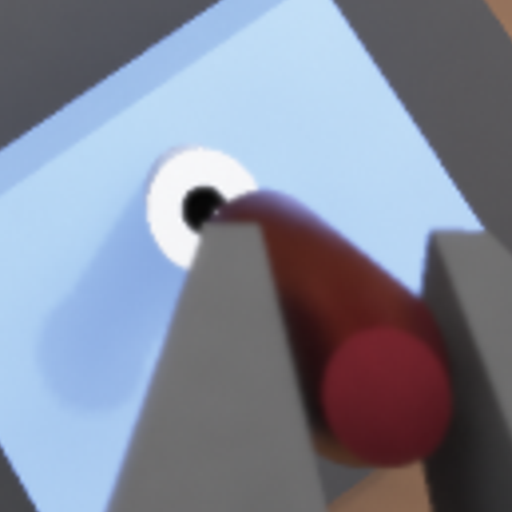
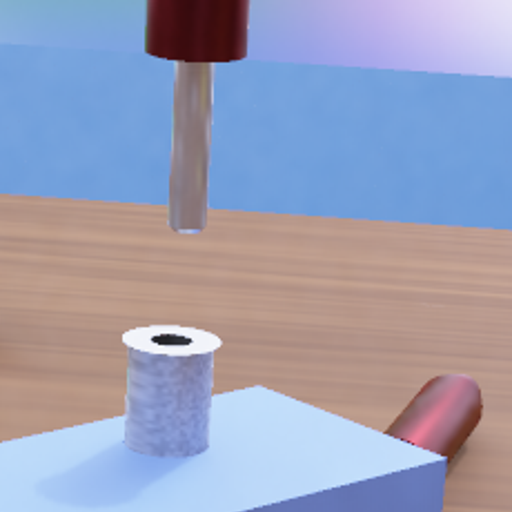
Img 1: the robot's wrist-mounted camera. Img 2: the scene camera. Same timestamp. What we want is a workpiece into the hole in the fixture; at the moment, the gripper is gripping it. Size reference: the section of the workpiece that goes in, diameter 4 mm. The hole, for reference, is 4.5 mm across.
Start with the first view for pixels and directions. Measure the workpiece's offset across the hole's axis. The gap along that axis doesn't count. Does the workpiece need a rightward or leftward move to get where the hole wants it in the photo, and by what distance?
Leftward, 1 mm

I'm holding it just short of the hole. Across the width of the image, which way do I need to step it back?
To the left.

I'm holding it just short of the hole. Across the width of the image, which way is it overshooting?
To the right.
